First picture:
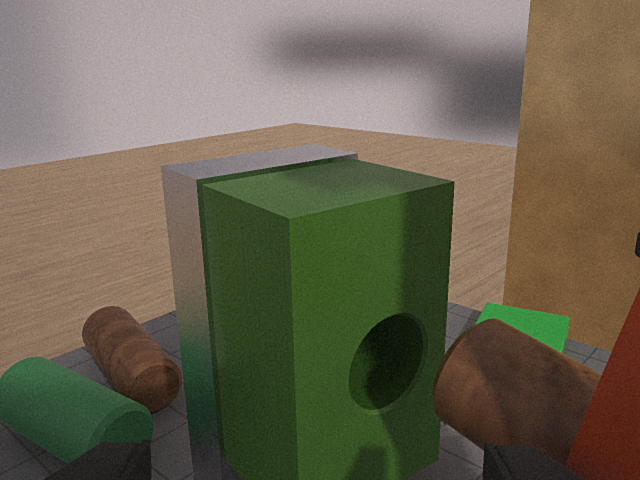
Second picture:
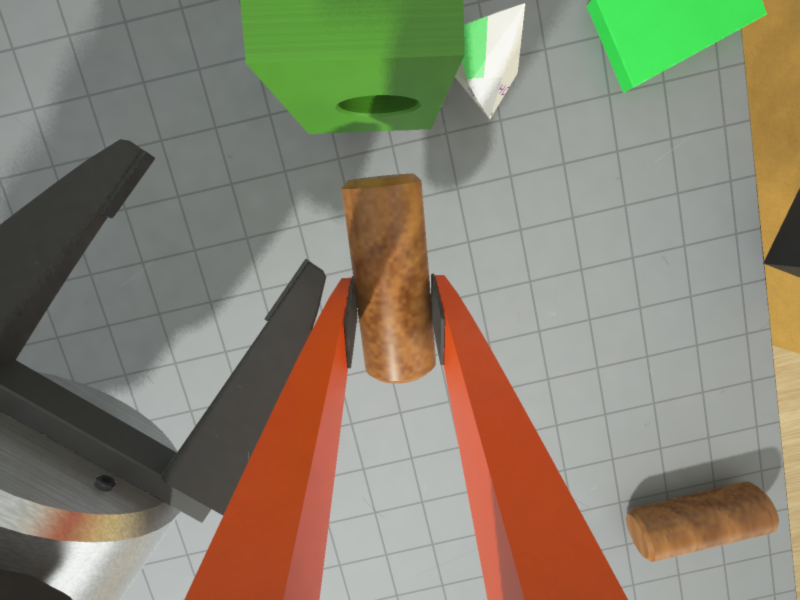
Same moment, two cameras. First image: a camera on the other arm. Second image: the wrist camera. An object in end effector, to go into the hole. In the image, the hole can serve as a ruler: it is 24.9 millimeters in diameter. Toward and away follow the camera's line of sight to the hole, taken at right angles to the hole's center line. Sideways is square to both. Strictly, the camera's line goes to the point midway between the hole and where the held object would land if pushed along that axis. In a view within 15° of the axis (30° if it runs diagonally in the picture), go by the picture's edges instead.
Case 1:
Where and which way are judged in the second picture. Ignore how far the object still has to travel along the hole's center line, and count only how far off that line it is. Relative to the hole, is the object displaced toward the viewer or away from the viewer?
Toward the viewer
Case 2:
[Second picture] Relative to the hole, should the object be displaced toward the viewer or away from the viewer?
Away from the viewer
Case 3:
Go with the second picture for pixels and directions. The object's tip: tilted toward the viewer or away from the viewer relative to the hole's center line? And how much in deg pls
8.0° toward
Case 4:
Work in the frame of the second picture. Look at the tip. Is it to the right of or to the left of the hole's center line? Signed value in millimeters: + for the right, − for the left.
-0.3
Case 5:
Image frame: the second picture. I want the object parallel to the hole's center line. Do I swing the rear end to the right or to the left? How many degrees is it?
3.5° left
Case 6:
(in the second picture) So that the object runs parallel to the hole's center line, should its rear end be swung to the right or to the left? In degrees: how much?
3.5° left
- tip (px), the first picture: [464, 365]
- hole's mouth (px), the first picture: [390, 364]
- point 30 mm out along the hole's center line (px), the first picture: [491, 423]
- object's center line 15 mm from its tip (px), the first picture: [526, 404]
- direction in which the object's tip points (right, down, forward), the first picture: [-0.65, -0.36, 0.67]
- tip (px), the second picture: [380, 177]
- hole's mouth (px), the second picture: [378, 106]
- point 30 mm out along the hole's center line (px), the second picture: [383, 205]
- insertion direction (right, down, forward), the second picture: [-0.04, -0.99, -0.16]
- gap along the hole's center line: 22.3 mm
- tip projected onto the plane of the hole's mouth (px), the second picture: [377, 98]
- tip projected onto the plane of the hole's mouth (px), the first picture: [390, 327]
